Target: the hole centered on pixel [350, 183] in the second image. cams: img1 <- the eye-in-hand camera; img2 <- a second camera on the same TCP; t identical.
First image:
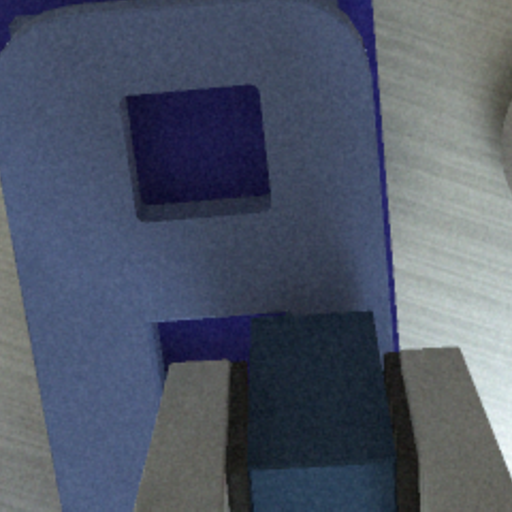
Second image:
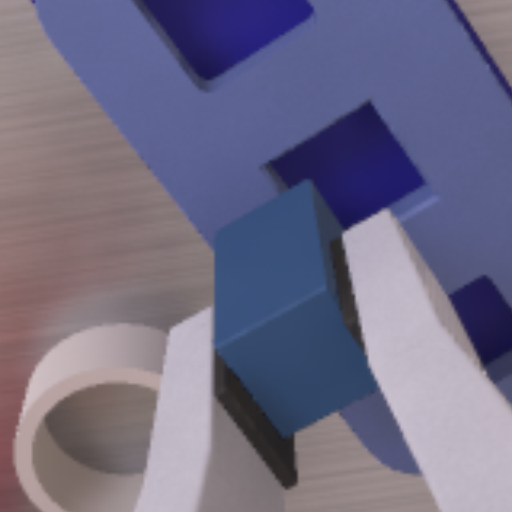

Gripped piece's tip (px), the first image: [315, 364]
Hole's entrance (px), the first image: [225, 378]
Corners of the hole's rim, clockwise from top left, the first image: [151, 325], [285, 314], [298, 429], [168, 439]
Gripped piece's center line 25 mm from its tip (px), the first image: [323, 491]
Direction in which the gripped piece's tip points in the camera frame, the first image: [0.00, -0.30, 0.96]
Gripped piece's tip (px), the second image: [290, 245]
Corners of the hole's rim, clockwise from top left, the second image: [264, 168], [370, 102], [436, 197], [331, 259]
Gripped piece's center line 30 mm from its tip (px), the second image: [304, 363]
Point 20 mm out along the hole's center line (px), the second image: [369, 249]
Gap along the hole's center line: 2 mm
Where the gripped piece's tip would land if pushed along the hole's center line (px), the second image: [289, 237]
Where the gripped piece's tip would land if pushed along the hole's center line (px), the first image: [314, 355]
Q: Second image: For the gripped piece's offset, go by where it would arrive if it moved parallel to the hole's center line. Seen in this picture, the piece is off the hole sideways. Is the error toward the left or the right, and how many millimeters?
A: Toward the left, 11 mm
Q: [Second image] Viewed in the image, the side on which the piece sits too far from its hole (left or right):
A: Left
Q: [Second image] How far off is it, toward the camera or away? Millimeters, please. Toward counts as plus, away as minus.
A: -7 mm
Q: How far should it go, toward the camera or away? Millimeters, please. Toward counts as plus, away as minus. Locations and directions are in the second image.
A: +7 mm
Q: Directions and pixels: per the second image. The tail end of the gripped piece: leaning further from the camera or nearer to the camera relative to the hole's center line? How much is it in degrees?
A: 0°
